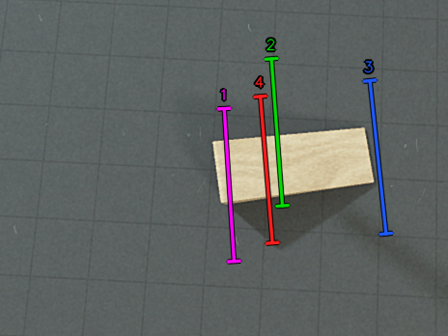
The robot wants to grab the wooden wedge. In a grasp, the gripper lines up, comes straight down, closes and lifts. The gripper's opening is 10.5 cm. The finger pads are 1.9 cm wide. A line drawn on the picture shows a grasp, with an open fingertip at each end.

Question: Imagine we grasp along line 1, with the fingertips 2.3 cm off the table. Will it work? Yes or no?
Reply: Yes
